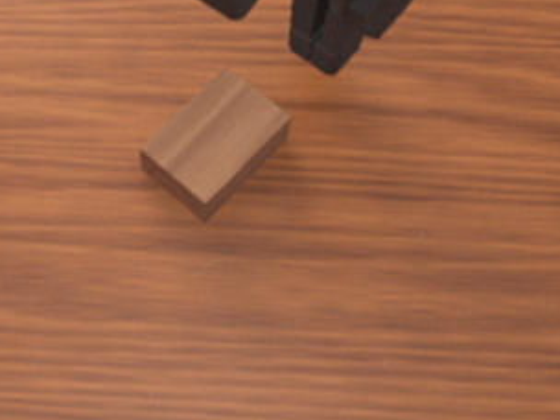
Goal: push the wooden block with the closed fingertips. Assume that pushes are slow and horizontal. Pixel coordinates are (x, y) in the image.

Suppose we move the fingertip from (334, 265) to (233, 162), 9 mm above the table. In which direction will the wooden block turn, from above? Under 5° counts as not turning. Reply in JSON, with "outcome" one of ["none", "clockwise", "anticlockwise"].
{"outcome": "none"}
